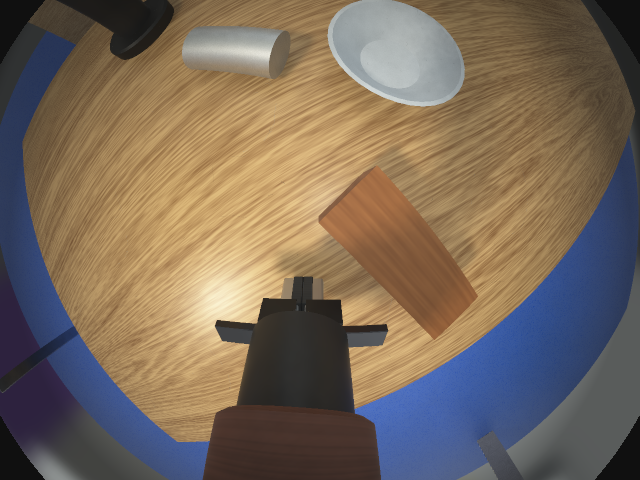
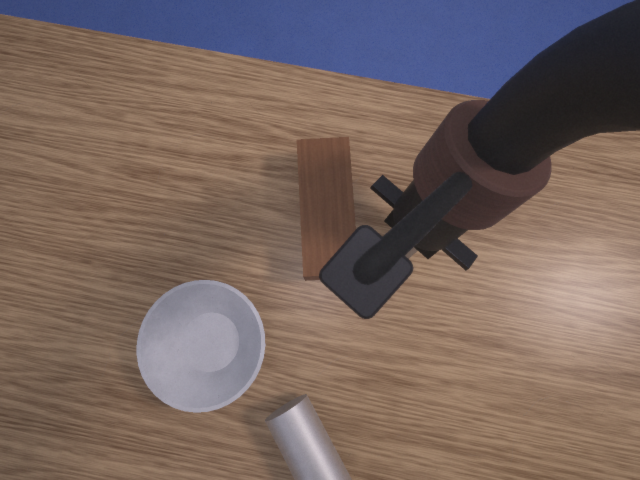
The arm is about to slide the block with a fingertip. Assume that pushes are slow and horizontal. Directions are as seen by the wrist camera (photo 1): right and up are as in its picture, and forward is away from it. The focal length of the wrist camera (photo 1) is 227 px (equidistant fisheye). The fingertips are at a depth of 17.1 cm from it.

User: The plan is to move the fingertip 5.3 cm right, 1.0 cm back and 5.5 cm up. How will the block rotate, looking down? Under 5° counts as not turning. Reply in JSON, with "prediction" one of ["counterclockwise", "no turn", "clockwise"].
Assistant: {"prediction": "clockwise"}
